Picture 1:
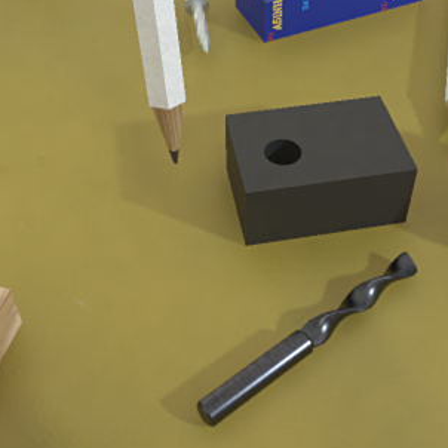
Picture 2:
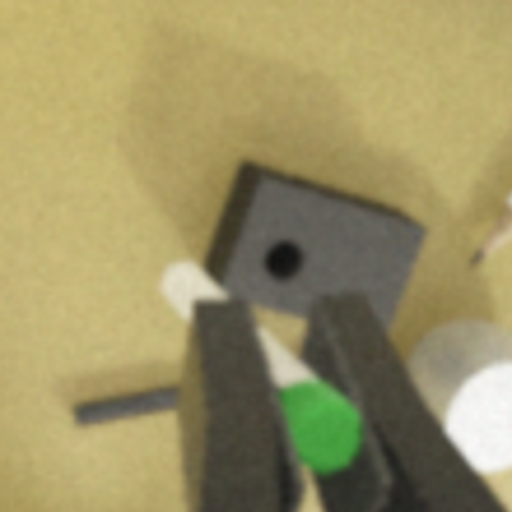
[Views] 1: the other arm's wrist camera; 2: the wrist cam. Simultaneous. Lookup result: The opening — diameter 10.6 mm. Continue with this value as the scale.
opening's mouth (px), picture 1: [282, 152]
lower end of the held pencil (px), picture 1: [175, 162]
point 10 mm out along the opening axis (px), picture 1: [284, 125]
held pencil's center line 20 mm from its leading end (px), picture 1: [166, 98]
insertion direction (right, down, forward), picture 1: [0.00, 0.74, 0.67]
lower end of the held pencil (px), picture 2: [166, 266]
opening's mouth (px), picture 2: [284, 260]
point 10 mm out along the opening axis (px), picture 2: [294, 272]
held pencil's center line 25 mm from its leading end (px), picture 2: [186, 287]
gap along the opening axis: 9.0 mm
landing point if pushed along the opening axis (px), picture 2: [160, 256]
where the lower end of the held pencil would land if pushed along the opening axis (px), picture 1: [177, 186]

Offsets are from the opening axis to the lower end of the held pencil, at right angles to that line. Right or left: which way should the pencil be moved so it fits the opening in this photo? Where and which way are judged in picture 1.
right

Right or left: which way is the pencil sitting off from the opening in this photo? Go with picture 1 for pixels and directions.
left

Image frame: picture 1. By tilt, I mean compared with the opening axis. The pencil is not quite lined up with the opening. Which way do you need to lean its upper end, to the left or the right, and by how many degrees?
To the right, 3°

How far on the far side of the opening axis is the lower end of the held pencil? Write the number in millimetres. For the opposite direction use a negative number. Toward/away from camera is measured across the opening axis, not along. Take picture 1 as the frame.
-12.8

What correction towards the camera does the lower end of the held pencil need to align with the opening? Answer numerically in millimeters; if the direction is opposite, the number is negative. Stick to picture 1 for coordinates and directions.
-12.8

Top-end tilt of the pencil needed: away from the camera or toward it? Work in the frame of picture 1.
The top end needs tilting 6° toward the camera.

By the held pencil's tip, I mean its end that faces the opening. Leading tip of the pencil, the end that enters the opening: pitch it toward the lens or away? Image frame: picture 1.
Away

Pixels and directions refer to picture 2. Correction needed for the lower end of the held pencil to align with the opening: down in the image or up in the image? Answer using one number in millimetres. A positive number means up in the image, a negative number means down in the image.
-1.6

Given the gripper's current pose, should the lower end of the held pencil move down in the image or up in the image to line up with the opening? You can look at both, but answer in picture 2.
down
